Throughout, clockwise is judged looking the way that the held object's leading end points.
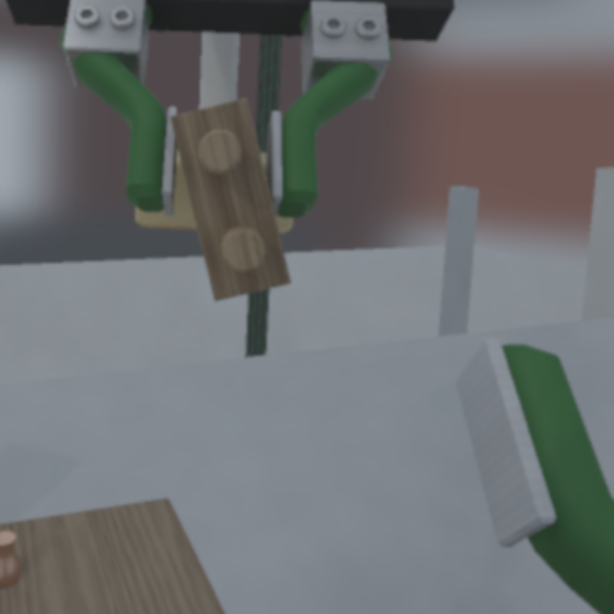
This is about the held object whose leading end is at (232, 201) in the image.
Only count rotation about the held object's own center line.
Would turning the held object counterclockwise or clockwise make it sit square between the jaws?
Counterclockwise
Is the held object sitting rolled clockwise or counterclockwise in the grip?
Clockwise
